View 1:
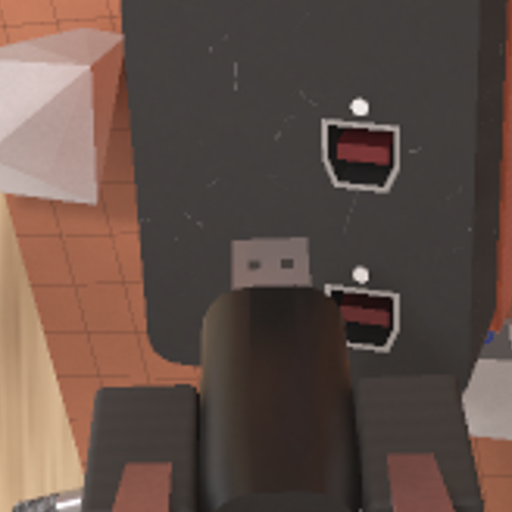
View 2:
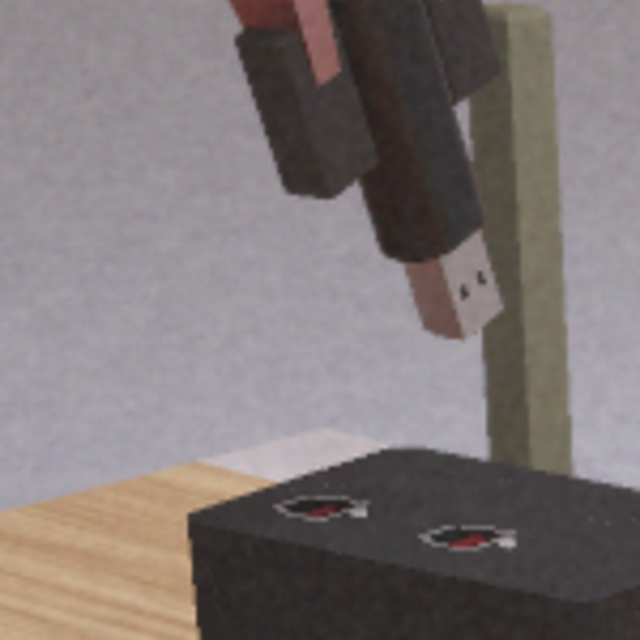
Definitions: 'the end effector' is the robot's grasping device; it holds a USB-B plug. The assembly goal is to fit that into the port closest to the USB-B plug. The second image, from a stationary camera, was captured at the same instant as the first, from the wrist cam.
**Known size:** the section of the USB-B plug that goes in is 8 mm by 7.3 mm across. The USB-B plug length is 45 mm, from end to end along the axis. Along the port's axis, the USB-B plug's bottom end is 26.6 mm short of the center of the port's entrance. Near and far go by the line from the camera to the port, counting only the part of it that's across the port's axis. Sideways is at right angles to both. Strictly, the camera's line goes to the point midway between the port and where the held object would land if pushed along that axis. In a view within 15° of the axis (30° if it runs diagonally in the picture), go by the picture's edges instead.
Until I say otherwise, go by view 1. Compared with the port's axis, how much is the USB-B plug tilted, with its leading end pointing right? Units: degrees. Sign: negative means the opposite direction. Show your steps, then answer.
Leading end at (270, 266)
30 mm back along its center line: (277, 429)
If it were straight, that would be at (175, 419)
The difference has a component of 91.4 px right
At about 10.67 px/mm, that's 91.4 / 10.67 = 8.6 mm
Its rear end leans asin(8.6 / 30) = 17° that way, so its leading end points left
So: -17

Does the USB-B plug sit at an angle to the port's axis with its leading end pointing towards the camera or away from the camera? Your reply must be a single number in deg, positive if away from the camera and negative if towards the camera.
+8

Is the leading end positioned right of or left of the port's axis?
left

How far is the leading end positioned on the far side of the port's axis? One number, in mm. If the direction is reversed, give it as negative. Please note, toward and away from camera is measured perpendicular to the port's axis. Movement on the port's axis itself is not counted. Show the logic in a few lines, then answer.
View 1: leading end at (270, 266), port at (361, 156)
View 2: leading end at (460, 322), port at (464, 537)
Let g be the gap along the axis, d the offset away from view 1's camera, and s the offset to the right in view 1
s ≈ -2.2 mm
In view 1 it looks 15.3 mm out along the axis: 0.5 g + 0.87 d + 0.01 s = 15.3
In view 2 it looks 26.3 mm out along the axis: 0.96 g + 0.27 d - 0.11 s = 26.3
Solving: g = 26.5 mm, d = 2.4 mm
So: +2.4
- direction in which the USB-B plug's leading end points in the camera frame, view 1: [0.01, -0.50, 0.86]
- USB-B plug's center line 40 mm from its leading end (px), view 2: (367, 18)
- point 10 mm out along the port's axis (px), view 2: (459, 459)
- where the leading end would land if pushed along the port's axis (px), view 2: (473, 529)
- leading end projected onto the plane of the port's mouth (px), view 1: (335, 162)
